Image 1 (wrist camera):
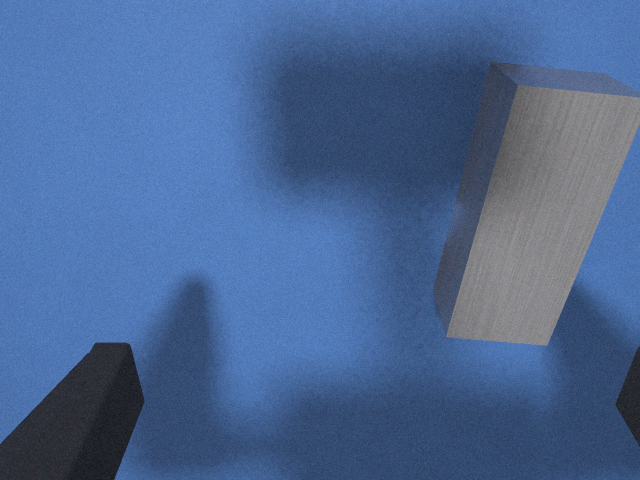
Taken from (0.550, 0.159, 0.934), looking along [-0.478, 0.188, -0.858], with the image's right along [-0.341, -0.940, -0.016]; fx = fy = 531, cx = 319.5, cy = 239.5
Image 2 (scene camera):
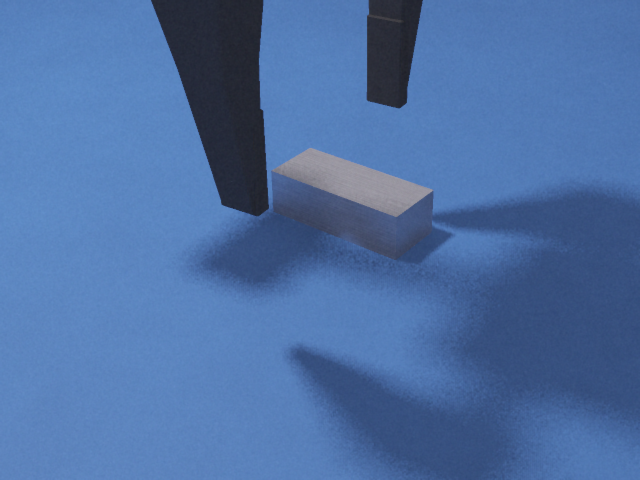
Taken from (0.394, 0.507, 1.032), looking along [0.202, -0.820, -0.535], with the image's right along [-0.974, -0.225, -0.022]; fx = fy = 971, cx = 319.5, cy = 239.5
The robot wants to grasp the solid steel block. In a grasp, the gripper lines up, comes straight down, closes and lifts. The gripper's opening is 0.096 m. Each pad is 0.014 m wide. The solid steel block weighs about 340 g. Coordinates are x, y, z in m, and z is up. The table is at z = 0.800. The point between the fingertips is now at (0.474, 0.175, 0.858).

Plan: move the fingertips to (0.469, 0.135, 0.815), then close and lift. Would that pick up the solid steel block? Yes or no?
Yes

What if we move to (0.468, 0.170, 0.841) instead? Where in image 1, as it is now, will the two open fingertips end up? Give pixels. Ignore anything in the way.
(194, 333) and (613, 335)

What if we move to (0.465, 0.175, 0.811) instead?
(204, 273) and (547, 274)

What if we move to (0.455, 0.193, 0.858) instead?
(111, 450) and (545, 454)

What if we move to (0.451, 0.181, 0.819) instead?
(204, 334) and (544, 336)
